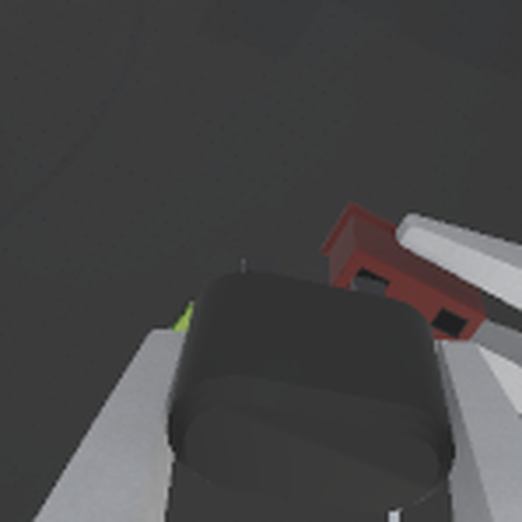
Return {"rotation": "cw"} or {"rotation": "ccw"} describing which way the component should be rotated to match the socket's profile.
{"rotation": "cw"}
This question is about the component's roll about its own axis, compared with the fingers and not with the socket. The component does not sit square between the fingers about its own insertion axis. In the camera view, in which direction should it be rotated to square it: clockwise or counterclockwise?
Counterclockwise
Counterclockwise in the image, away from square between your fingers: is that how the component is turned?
No
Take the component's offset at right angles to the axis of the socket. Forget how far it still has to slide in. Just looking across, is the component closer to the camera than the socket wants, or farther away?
closer
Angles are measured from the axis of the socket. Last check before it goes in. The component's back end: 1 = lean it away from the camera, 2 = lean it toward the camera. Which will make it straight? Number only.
2
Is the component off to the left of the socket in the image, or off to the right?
It's off to the left.
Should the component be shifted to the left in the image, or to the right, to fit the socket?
It should be shifted to the right.
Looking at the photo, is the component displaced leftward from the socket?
Yes
